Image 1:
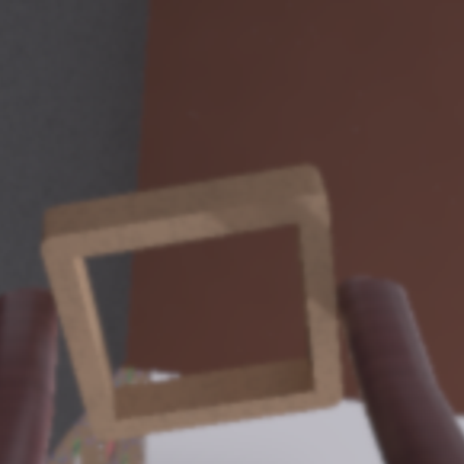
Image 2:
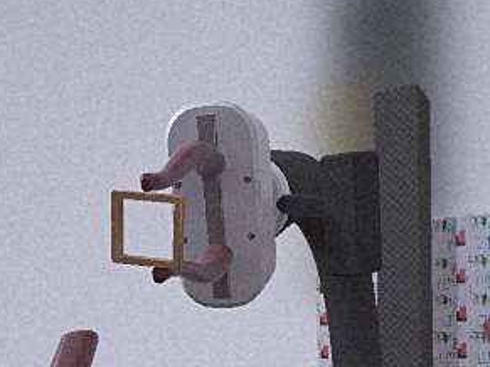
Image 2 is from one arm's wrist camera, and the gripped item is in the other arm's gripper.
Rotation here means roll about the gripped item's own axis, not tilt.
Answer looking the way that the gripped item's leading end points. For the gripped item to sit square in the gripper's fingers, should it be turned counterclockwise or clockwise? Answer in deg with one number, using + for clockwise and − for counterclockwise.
9
